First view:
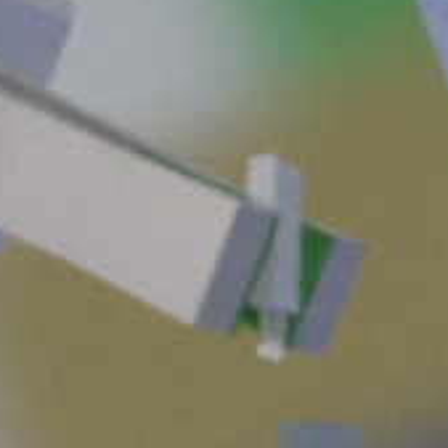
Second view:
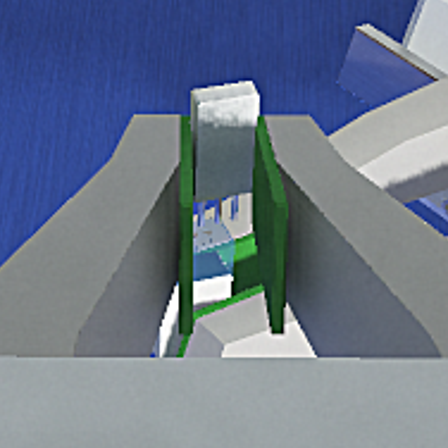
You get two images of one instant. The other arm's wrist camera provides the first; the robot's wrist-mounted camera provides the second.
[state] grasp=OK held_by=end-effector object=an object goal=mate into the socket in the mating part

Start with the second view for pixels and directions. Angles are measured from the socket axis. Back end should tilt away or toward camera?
away

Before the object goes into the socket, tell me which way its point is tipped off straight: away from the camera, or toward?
Away

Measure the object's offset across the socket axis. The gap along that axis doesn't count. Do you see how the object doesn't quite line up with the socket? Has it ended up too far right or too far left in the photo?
It's ended up too far right.

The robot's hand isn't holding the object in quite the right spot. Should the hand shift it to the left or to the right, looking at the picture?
It should shift it to the left.

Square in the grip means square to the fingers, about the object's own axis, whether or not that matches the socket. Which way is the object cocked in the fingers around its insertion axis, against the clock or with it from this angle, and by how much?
Against the clock, 16°

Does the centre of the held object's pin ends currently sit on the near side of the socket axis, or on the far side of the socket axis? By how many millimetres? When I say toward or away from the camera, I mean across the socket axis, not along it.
Near side, 6.3 mm

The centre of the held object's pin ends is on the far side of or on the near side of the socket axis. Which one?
Near side
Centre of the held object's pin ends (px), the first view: (271,357)
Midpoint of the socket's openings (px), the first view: (322,425)
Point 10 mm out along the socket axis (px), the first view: (329,345)
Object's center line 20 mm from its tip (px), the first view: (275,201)
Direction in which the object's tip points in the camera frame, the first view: [-0.02, 1.00, -0.05]
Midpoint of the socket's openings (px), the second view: (192,234)
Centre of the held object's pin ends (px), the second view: (217,221)
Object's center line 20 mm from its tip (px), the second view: (223,118)
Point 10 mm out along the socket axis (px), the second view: (196,183)
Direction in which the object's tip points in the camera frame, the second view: [-0.03, 0.77, 0.63]
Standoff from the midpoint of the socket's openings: 8.1 mm
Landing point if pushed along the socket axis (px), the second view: (214,262)
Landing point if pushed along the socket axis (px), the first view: (266,421)
